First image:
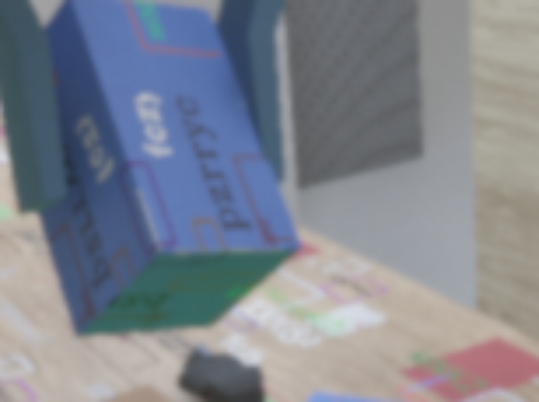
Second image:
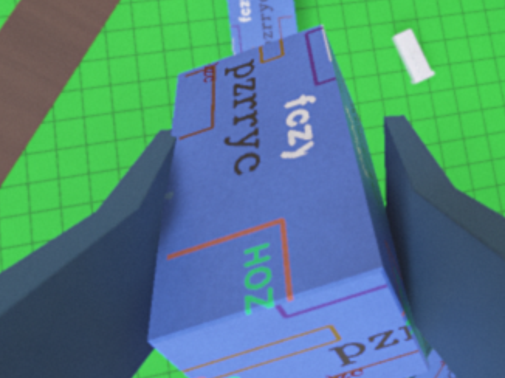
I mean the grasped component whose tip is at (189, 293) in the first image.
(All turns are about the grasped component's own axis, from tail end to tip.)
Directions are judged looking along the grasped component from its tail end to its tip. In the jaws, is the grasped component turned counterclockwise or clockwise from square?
Counterclockwise
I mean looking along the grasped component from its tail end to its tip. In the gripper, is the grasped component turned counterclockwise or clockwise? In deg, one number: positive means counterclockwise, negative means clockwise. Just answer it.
16
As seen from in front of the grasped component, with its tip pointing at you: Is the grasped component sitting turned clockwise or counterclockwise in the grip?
Clockwise
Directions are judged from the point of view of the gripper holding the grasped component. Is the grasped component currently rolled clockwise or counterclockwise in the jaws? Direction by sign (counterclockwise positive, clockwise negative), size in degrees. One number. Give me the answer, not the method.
16
